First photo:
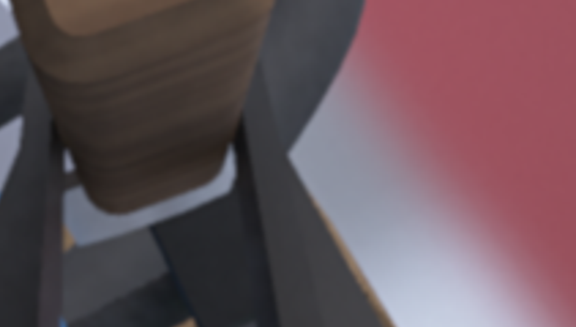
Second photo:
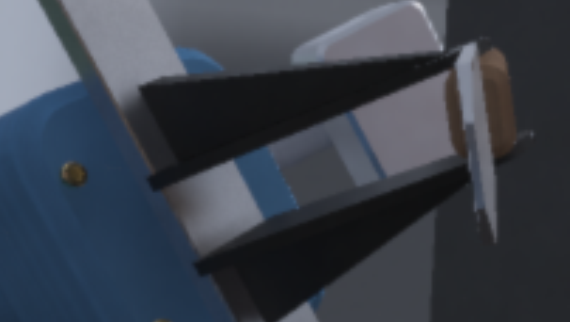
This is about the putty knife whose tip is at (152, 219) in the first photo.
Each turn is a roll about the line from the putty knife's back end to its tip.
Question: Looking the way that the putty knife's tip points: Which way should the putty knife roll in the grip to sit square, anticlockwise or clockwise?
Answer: Clockwise

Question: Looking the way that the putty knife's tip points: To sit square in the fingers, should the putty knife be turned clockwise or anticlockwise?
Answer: Clockwise

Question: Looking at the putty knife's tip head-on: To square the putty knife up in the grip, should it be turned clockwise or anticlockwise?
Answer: Anticlockwise

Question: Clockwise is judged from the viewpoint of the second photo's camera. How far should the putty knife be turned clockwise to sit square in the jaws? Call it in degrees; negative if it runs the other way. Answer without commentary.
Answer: -17.4
